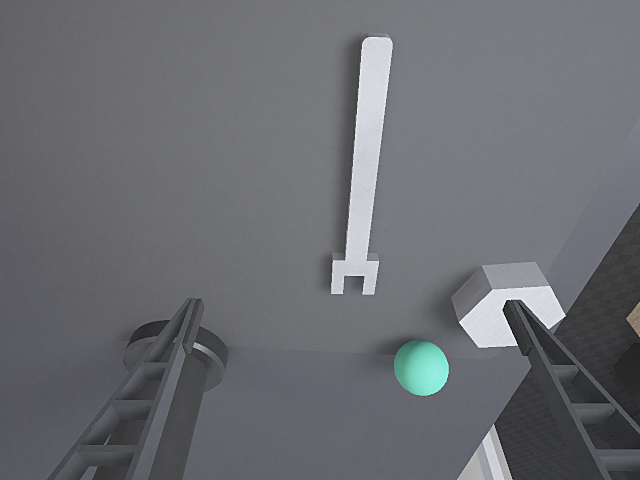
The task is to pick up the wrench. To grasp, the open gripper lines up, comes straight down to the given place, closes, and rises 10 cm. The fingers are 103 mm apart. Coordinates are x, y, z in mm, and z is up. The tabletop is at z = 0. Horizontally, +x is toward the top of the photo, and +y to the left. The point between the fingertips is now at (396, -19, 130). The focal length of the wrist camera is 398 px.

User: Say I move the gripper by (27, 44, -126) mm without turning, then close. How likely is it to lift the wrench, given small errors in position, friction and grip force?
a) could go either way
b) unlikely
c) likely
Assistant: b

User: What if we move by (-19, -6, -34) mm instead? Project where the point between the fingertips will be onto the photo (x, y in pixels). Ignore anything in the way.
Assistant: (361, 275)

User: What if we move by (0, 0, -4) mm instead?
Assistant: (352, 295)

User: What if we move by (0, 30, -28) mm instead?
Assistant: (274, 250)

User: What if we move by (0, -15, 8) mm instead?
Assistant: (399, 322)

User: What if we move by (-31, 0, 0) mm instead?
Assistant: (348, 357)

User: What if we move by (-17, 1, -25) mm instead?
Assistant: (345, 287)

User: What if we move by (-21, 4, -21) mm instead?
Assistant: (337, 299)

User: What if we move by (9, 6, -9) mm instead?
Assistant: (336, 267)
